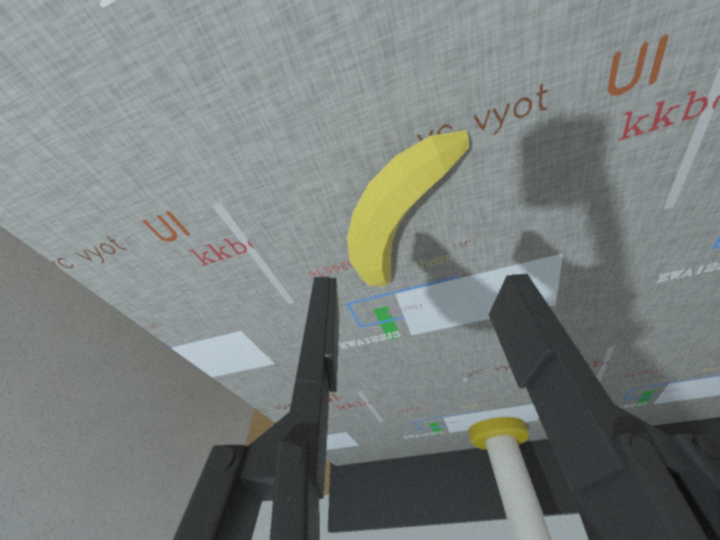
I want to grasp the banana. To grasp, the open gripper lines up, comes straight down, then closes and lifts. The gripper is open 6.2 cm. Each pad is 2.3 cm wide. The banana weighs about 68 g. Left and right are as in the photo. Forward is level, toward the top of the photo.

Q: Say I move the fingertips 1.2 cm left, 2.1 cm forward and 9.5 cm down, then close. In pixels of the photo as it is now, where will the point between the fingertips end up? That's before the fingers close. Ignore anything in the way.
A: [375, 147]

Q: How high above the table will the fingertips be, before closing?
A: 1.1 cm

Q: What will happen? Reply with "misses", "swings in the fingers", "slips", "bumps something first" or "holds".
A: bumps something first

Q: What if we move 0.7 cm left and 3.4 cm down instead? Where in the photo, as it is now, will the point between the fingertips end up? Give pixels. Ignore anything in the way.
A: [391, 243]

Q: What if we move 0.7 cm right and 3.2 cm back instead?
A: [424, 342]
